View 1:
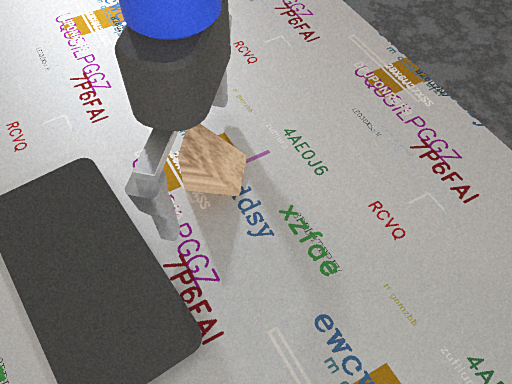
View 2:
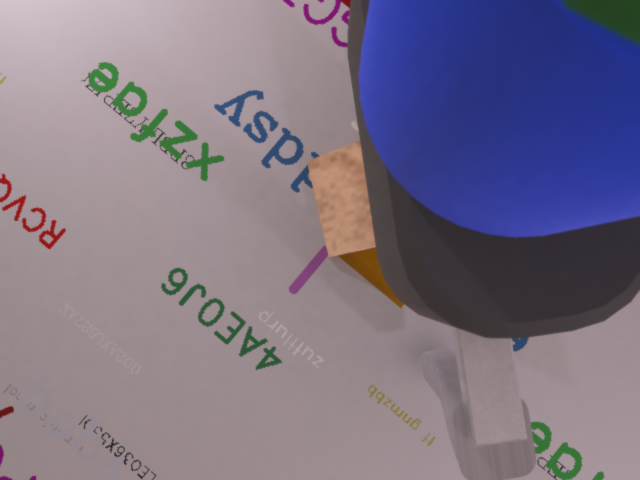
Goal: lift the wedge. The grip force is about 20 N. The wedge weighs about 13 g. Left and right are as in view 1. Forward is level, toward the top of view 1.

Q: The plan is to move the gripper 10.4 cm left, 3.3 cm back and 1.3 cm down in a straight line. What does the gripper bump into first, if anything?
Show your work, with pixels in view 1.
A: Path of the gripper's tip: (197, 161) to (29, 216)
Height above the table: 1.0 cm to -0.3 cm
After 1.2 cm, a finger hits the phone at (140, 241).
Answer: The phone
